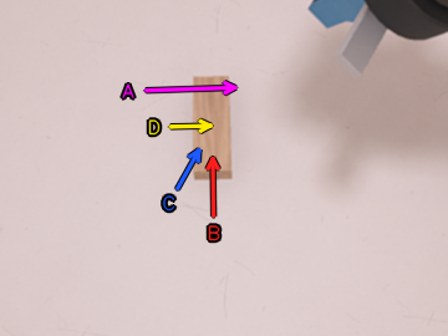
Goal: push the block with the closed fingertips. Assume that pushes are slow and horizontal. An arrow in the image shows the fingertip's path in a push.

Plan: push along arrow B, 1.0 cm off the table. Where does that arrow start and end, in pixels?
From [213, 215] to [212, 158]

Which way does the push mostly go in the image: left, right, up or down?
up

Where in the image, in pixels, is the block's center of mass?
[212, 126]

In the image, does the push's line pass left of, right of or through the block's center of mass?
Through it

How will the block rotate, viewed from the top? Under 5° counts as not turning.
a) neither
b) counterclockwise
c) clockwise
a
